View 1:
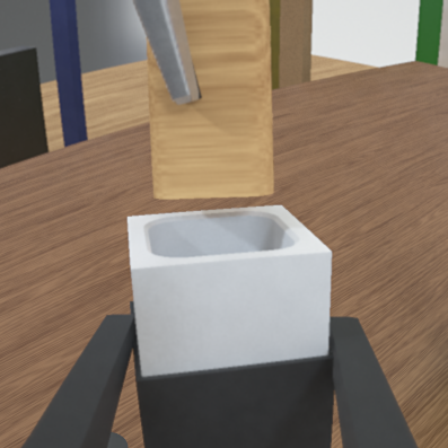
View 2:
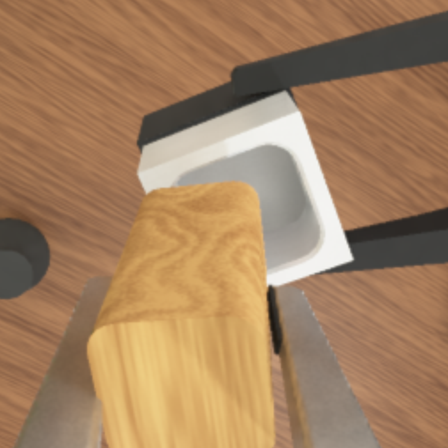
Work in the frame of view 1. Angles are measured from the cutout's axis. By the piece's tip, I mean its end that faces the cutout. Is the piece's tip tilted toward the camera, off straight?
Yes.
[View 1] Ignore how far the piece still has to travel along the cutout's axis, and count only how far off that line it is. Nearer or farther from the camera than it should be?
farther
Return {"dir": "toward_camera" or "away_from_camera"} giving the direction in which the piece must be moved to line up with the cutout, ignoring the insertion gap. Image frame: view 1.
{"dir": "toward_camera"}
